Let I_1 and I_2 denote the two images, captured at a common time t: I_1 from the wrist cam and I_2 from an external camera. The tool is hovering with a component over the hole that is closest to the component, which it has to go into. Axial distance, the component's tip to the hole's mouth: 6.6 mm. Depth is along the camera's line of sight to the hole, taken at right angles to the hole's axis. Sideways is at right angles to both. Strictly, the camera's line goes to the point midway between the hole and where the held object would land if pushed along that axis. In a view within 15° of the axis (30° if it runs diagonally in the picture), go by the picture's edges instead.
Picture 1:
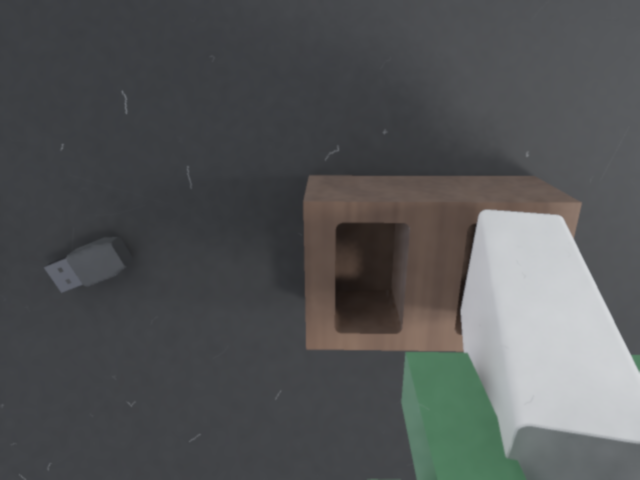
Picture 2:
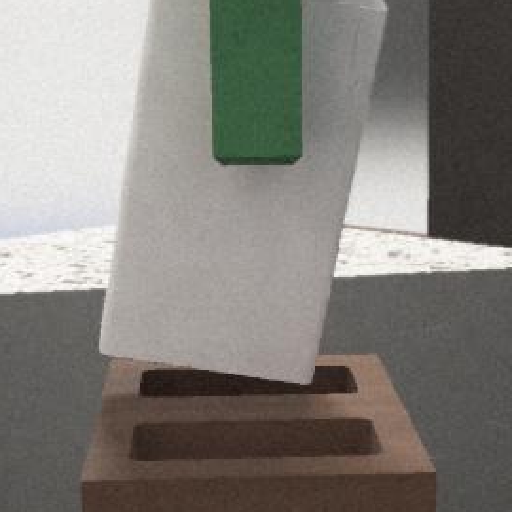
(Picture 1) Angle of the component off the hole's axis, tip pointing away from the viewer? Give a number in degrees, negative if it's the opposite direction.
-1
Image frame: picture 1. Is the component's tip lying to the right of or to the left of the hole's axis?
Right
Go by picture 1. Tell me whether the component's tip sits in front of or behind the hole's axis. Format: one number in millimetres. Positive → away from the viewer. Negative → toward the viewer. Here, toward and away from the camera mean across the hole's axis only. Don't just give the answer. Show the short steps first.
Picture 1: tip at (507, 269), hole at (496, 282)
Picture 2: tip at (206, 346), hole at (247, 380)
Let g be the gap along the axis, d the offset away from picture 1's camera, and s the offset to the right in picture 1
s ≈ 4.8 mm
In picture 1 it looks -1.3 mm out along the axis: 0.55 g + 0.83 d - 0.02 s = -1.3
In picture 2 it looks 6.3 mm out along the axis: 0.97 g + 0.16 d + 0.17 s = 6.3
Solving: g = 6.6 mm, d = -5.8 mm
=> -5.8
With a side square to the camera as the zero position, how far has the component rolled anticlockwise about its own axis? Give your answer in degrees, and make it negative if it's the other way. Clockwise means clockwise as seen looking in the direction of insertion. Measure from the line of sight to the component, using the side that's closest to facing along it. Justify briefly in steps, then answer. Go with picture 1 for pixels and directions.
Across its tip, its midline runs from (469, 266) to (547, 273)
Square to the camera, that would run from (469, 276) to (547, 262)
So it's rolled about 21° clockwise
=> -21
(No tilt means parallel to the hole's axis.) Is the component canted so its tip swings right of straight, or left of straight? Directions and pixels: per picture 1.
Right
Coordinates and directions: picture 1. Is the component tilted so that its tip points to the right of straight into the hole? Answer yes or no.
yes
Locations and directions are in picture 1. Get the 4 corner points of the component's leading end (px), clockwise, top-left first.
(480, 209), (565, 215), (531, 323), (460, 314)
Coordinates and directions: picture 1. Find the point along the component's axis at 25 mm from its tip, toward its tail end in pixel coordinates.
(521, 328)
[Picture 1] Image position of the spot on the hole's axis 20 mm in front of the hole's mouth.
(521, 316)
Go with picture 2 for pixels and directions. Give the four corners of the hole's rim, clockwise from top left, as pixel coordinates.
(142, 369), (348, 365), (360, 393), (138, 398)
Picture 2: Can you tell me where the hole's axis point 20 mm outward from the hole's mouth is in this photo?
(246, 273)
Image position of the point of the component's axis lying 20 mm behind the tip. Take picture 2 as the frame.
(223, 244)
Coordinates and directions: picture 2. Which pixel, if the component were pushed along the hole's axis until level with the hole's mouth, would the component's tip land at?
(206, 382)
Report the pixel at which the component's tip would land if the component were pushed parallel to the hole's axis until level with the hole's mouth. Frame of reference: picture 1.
(499, 260)
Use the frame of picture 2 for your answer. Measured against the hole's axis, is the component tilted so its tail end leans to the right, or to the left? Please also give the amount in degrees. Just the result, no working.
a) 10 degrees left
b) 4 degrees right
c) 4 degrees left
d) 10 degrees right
d
